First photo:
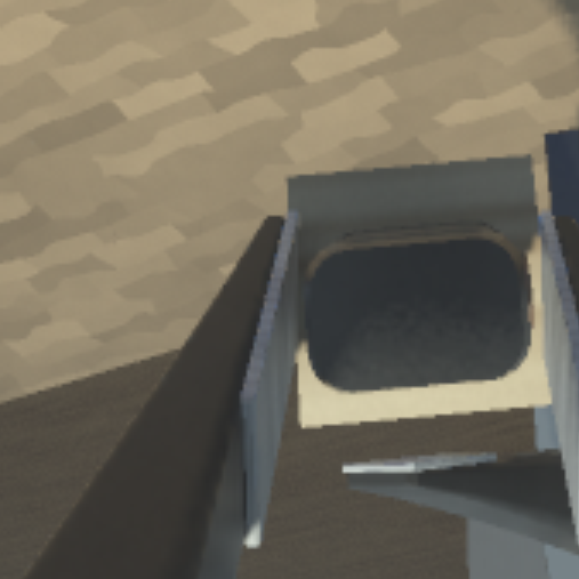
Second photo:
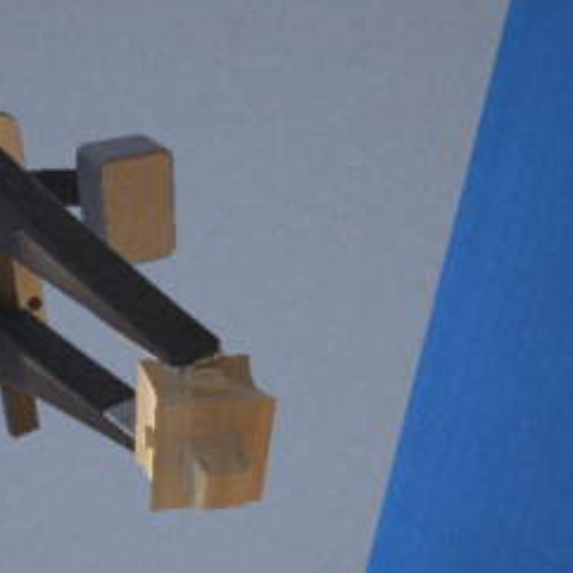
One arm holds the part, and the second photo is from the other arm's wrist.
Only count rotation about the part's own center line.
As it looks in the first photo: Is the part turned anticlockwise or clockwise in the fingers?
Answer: Anticlockwise

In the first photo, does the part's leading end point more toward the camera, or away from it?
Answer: Away

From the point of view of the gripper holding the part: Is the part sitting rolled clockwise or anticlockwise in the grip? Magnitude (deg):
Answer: Anticlockwise, 5°
